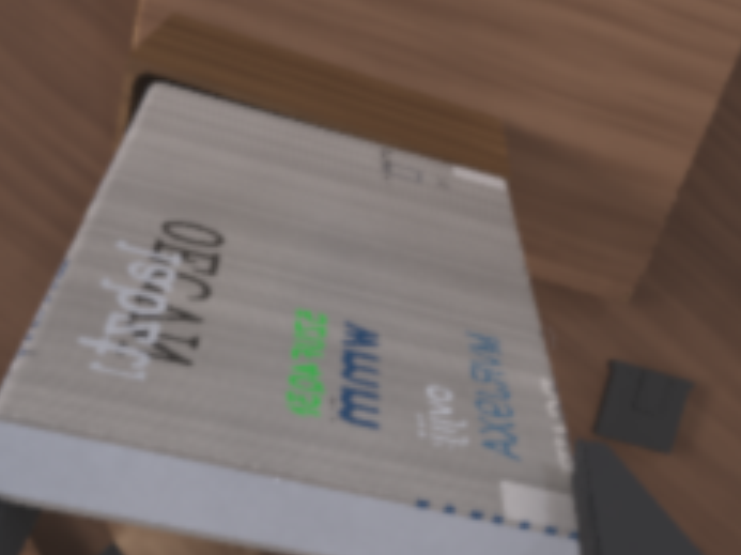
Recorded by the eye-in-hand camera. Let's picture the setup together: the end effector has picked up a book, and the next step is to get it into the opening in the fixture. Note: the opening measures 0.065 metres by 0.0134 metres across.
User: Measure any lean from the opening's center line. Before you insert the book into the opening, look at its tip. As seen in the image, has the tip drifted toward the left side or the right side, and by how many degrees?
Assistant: The left side, 4 degrees
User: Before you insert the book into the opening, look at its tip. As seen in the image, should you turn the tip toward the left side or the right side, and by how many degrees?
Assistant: The right side, 4 degrees
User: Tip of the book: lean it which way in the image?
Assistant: Right
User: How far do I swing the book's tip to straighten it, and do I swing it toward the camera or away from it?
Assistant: 3°, away from the camera
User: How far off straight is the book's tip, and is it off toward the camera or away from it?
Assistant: 3°, toward the camera
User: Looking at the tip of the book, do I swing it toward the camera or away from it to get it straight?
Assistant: Away
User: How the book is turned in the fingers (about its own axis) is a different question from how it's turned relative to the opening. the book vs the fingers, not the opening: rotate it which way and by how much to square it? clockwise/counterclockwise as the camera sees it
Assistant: counterclockwise, 16°
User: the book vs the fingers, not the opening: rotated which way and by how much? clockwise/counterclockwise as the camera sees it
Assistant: clockwise, 16°
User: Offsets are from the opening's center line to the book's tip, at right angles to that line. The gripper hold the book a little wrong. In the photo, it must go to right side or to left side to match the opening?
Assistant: Left side
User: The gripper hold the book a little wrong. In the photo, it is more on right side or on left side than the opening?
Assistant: Right side
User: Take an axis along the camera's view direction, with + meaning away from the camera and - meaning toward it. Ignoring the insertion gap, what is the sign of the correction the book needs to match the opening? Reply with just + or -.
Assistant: +
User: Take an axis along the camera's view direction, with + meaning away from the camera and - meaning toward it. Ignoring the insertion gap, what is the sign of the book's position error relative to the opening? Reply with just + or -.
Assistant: -
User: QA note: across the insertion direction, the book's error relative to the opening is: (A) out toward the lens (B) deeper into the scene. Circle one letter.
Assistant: A
